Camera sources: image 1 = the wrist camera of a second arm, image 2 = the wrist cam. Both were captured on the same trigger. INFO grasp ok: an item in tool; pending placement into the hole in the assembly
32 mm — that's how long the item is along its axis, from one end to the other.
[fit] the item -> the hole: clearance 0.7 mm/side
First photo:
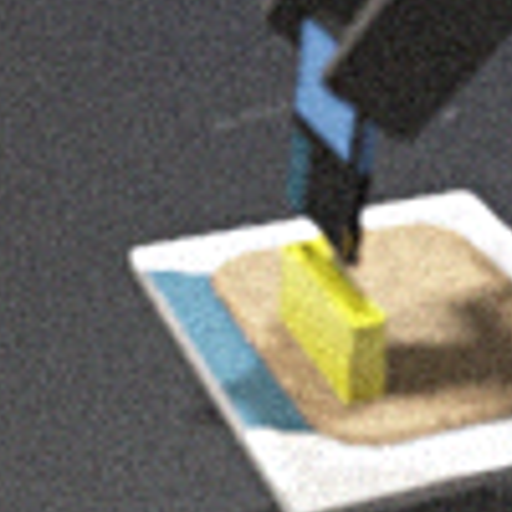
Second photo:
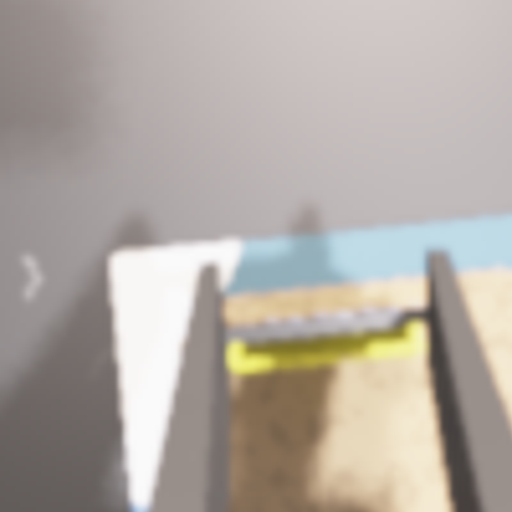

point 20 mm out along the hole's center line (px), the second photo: (326, 330)
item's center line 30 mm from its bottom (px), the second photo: (327, 325)
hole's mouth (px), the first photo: (331, 277)
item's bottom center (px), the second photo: (324, 321)
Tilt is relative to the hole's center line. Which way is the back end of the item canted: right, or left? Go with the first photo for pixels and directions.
It's canted right.
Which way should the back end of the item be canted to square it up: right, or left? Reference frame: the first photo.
It should be canted left.
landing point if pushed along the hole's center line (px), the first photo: (319, 279)
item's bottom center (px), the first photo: (320, 232)
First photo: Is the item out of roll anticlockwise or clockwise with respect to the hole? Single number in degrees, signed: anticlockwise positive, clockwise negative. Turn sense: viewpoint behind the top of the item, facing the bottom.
0
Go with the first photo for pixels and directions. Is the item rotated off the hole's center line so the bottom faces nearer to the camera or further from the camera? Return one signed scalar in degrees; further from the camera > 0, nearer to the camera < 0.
-2
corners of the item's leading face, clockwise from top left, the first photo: (285, 198), (297, 197), (359, 268), (346, 269)
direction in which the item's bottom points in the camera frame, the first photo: [-0.13, 0.94, 0.31]
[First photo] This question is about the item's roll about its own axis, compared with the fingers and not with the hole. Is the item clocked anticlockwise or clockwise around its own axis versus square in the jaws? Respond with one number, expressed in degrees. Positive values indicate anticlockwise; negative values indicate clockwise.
+3
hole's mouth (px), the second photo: (325, 339)
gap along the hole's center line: 8.2 mm
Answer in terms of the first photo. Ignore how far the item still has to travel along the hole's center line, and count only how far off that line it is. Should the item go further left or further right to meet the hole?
right
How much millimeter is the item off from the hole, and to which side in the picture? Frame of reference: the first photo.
1.9 mm to the left
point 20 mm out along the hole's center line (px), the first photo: (336, 159)
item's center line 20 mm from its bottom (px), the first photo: (336, 110)
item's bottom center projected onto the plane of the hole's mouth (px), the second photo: (323, 325)
